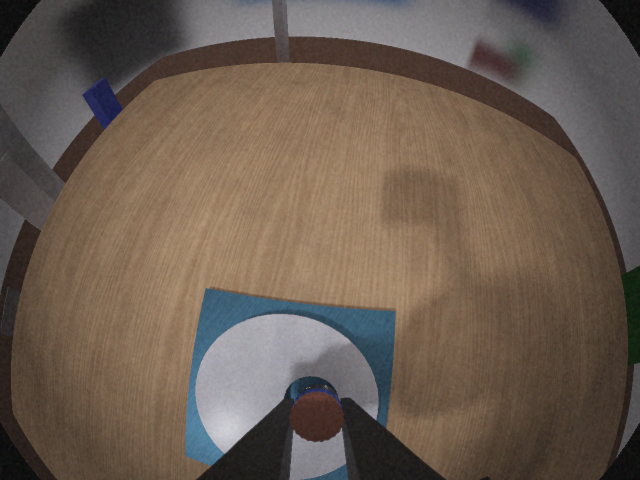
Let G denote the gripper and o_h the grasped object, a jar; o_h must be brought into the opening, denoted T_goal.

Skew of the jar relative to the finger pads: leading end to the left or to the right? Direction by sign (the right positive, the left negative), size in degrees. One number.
0.8
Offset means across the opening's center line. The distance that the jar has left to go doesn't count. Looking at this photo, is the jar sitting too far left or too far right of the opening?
It's sitting too far right.
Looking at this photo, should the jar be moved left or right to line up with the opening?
It should be moved left.
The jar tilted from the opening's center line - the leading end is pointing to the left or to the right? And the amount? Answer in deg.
Right, 0.8°
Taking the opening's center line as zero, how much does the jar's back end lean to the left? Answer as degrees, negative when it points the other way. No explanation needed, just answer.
0.8
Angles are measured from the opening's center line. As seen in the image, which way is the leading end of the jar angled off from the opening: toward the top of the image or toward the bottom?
bottom
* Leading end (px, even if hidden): (317, 402)
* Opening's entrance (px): (311, 401)
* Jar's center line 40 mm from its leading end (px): (317, 415)
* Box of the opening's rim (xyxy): [283, 376, 338, 424]
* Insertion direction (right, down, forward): [-0.02, 0.43, 0.90]
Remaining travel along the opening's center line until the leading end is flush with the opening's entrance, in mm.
Hard to tell when looking along the axis: probably 0 to 10 mm. A look from the side would settle it.
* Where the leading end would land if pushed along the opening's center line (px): (317, 401)
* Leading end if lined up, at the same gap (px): (311, 402)
